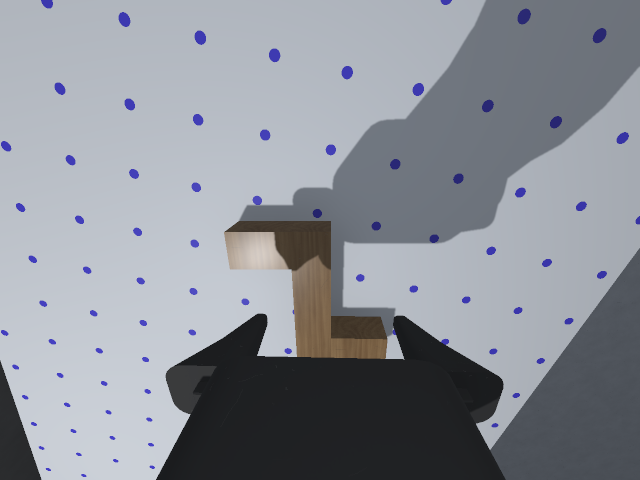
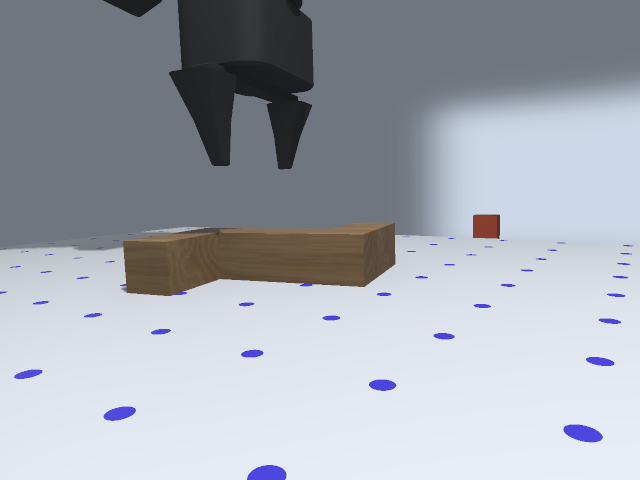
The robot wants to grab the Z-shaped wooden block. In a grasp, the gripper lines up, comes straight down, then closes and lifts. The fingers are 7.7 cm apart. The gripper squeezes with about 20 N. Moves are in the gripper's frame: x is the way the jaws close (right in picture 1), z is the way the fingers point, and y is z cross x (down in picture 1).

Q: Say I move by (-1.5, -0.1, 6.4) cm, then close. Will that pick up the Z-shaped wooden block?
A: Yes.

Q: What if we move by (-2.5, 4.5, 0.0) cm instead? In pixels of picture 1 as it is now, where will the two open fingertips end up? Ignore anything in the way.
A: (238, 373) and (350, 375)

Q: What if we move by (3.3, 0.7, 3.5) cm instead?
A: (322, 297) and (425, 298)

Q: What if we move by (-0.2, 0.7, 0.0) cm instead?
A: (265, 327) and (389, 329)

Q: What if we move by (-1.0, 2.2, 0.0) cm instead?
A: (255, 346) and (374, 348)
